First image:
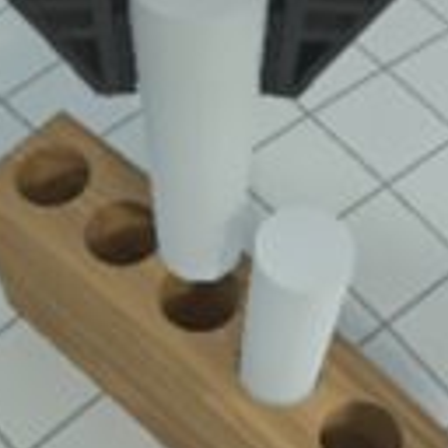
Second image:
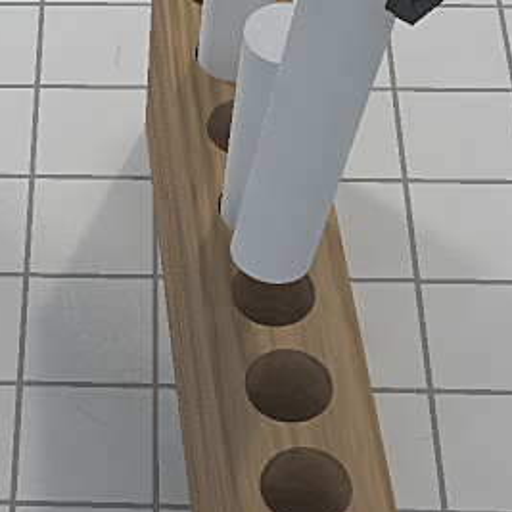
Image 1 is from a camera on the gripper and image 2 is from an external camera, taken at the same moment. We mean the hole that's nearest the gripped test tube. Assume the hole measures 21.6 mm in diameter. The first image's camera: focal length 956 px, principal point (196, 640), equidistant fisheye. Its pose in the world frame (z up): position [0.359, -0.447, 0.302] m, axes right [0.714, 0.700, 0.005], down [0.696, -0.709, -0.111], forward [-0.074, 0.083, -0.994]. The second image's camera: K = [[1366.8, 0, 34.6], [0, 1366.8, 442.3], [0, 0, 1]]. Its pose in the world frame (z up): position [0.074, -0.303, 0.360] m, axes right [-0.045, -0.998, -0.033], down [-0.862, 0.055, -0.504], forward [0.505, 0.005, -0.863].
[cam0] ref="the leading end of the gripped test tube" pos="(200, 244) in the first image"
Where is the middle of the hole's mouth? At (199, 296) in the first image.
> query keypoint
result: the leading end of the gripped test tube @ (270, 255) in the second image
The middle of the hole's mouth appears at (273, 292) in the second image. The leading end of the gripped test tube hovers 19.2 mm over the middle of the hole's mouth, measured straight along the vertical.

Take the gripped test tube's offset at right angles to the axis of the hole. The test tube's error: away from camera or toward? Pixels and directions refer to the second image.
Toward the camera.

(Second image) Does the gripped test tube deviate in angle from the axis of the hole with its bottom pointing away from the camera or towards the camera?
towards

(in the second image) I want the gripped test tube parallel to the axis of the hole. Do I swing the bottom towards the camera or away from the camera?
away

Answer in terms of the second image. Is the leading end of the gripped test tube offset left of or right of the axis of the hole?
left

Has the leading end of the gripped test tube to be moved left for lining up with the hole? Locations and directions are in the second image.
no
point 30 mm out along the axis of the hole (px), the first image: (200, 238)
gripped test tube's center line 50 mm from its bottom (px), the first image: (199, 152)
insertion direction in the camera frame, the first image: [0.00, 0.11, 0.99]
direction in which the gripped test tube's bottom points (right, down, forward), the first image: [0.01, -0.03, 1.00]
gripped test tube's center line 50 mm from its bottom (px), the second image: (320, 92)
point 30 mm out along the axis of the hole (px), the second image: (288, 216)
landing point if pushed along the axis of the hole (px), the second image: (261, 302)
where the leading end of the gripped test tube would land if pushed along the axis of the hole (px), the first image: (199, 280)
